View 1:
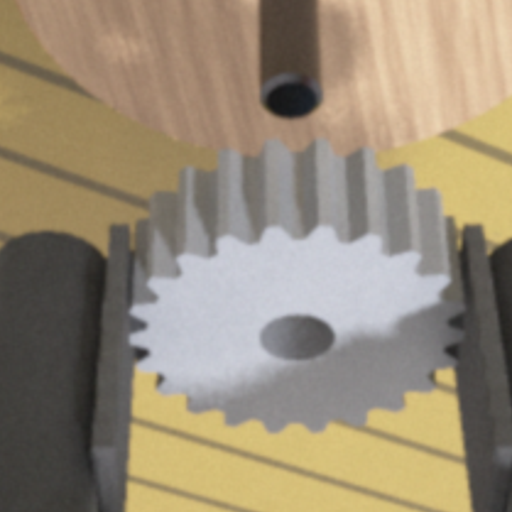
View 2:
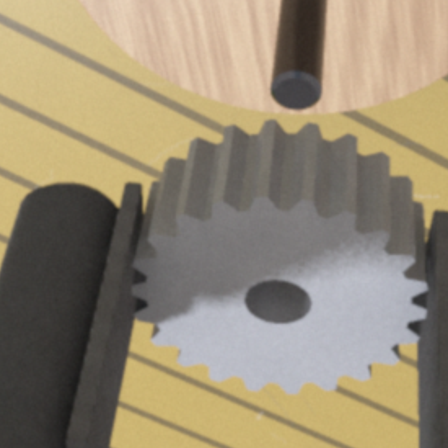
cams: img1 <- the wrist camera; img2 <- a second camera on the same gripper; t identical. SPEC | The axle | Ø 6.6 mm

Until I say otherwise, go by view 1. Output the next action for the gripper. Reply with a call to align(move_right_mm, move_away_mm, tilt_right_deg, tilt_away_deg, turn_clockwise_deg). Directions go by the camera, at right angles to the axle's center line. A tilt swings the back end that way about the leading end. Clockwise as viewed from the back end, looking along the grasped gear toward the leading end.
align(0.1, 0.0, 0, 0, 0)
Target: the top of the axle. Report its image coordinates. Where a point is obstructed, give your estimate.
[291, 100]
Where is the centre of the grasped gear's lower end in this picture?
[294, 252]
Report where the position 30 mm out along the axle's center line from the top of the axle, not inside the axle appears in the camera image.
[298, 332]
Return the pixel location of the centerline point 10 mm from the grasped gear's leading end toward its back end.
[297, 335]
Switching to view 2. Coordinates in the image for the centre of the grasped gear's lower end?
[285, 222]
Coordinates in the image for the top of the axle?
[295, 94]
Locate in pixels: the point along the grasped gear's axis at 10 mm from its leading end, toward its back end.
[278, 300]
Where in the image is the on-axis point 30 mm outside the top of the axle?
[277, 297]
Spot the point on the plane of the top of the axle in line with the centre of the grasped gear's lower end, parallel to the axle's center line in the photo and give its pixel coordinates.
[296, 94]
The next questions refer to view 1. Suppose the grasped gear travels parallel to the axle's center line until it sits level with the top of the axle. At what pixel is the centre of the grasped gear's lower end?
[290, 101]
